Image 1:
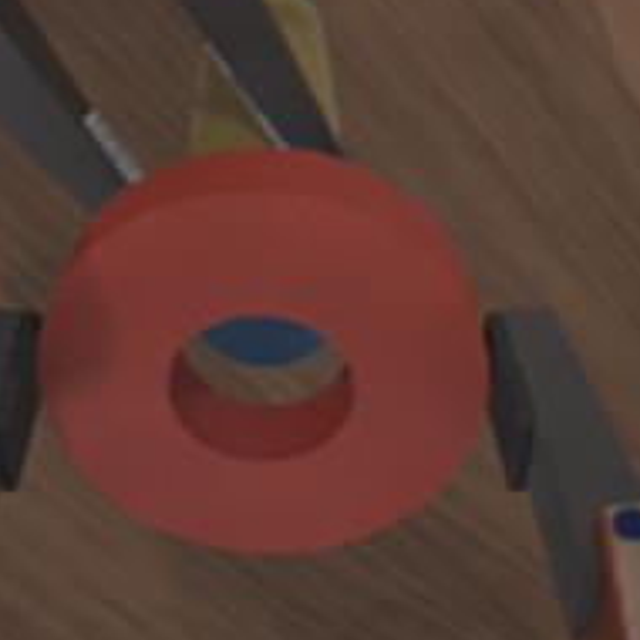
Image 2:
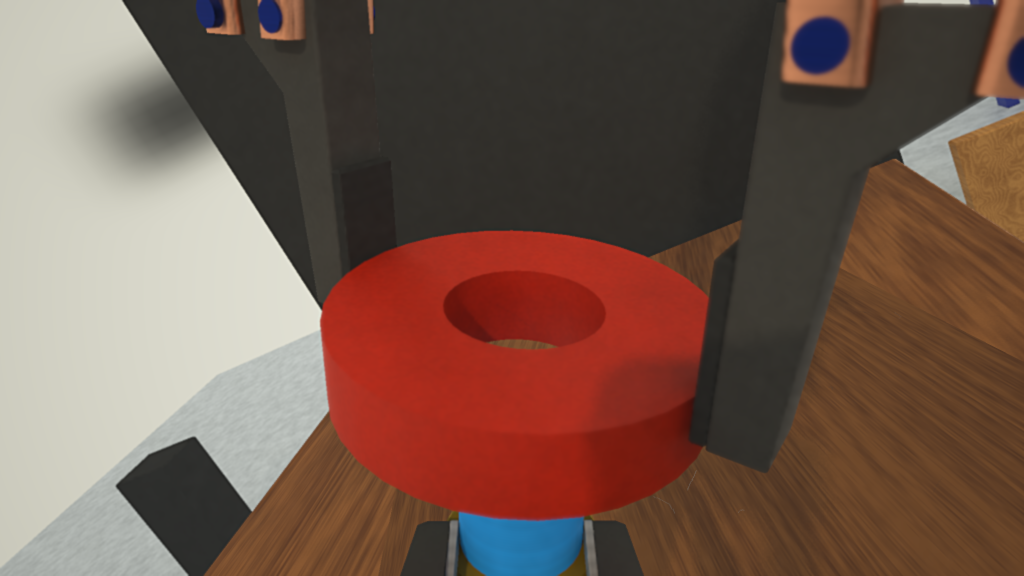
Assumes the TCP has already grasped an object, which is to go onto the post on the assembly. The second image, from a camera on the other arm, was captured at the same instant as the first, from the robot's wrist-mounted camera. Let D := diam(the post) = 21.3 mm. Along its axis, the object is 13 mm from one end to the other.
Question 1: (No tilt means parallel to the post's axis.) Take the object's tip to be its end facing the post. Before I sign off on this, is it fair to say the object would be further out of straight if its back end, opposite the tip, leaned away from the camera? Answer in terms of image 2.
No

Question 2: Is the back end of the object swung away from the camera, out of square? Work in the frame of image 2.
No

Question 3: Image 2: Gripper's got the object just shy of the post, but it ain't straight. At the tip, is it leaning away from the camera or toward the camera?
Away

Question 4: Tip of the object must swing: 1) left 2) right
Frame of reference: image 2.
2

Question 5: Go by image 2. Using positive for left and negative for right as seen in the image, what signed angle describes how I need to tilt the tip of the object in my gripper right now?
-2°
